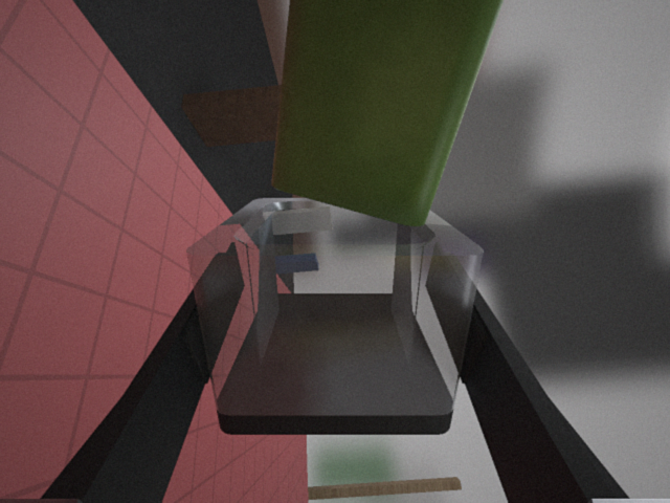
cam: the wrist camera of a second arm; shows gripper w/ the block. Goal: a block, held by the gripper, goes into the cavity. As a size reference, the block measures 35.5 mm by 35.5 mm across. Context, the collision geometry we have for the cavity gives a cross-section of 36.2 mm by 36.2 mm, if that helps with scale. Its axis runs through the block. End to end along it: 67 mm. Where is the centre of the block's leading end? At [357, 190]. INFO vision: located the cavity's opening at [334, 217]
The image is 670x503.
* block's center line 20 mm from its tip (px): [376, 107]
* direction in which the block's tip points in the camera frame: [-0.19, 0.88, 0.44]
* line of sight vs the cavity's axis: 76°
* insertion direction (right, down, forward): [0.00, 0.94, 0.35]
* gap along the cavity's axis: 5.1 mm
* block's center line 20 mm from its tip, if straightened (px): [359, 105]
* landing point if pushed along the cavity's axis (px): [356, 210]
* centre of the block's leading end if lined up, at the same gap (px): [334, 195]

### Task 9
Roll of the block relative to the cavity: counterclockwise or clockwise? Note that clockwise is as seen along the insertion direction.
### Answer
clockwise

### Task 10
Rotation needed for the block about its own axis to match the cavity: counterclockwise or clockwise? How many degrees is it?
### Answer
15° counterclockwise

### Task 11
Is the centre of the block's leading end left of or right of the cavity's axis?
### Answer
right

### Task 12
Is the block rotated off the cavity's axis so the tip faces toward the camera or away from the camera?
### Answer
away

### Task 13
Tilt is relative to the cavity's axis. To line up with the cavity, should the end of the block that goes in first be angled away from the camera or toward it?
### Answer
toward

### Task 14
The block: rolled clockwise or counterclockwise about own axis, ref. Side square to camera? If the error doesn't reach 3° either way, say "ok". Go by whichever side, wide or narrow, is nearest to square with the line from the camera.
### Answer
clockwise

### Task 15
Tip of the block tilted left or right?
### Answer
Left

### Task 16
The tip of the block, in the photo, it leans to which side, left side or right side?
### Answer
left

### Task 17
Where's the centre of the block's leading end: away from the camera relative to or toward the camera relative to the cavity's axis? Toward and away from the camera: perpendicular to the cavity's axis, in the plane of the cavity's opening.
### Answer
away
